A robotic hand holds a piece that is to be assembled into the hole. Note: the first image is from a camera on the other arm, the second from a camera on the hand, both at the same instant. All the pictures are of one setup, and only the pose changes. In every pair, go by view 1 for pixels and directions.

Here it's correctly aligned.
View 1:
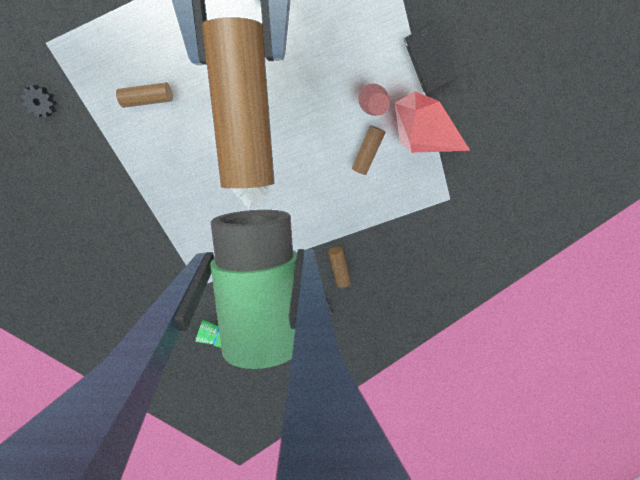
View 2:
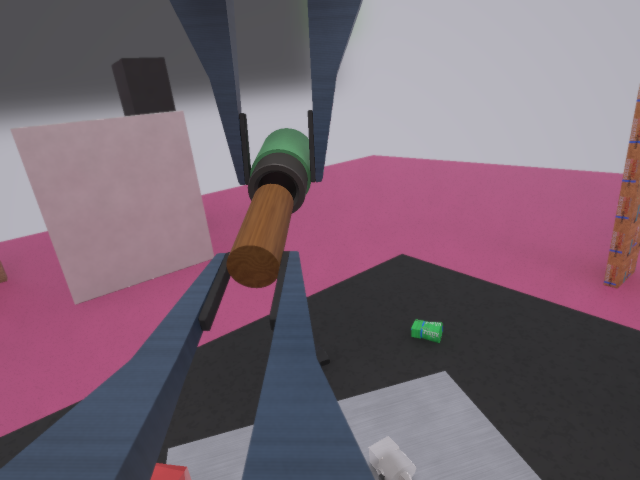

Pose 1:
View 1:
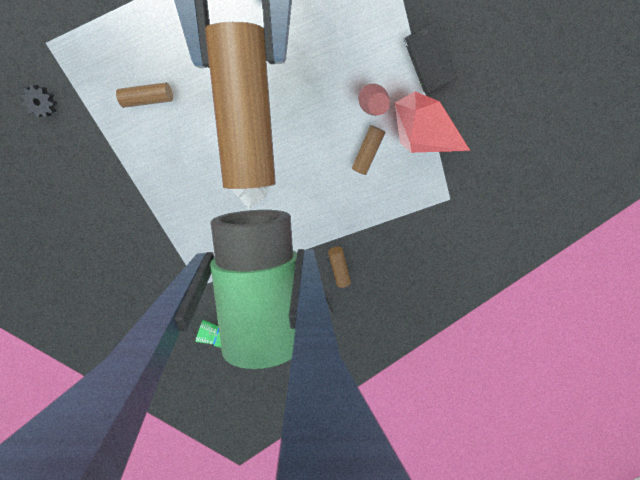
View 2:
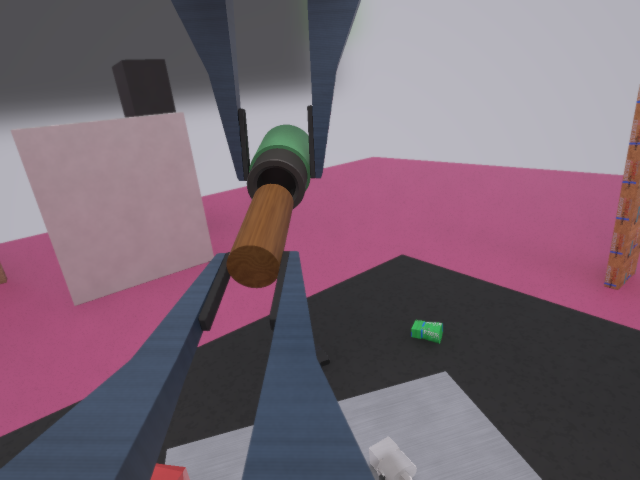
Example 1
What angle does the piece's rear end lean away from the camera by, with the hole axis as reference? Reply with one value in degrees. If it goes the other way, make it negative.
0.3

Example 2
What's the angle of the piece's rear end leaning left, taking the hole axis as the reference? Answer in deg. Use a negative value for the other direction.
-0.1
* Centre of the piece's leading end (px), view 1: (249, 185)

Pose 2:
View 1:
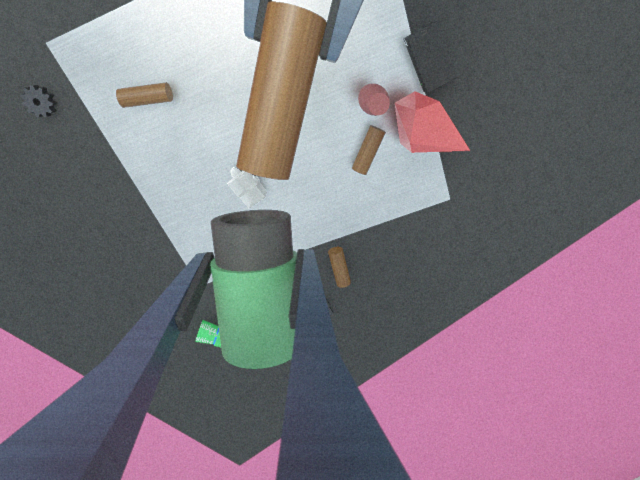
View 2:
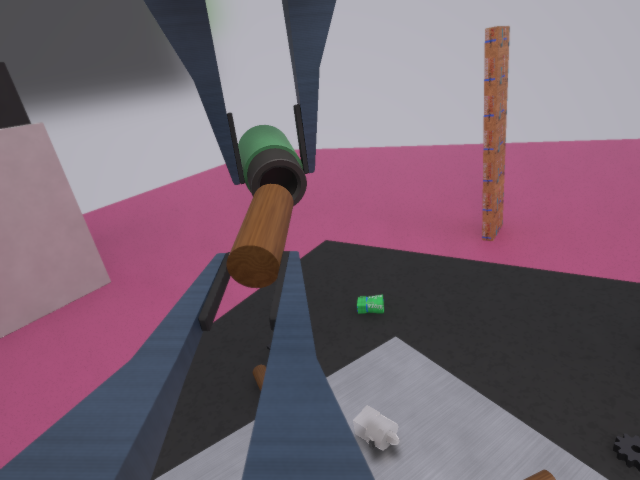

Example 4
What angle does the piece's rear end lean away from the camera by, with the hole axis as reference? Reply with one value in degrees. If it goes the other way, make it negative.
-5.4

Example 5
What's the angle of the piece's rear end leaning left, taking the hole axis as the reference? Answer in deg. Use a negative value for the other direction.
-16.7
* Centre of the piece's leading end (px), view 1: (263, 172)
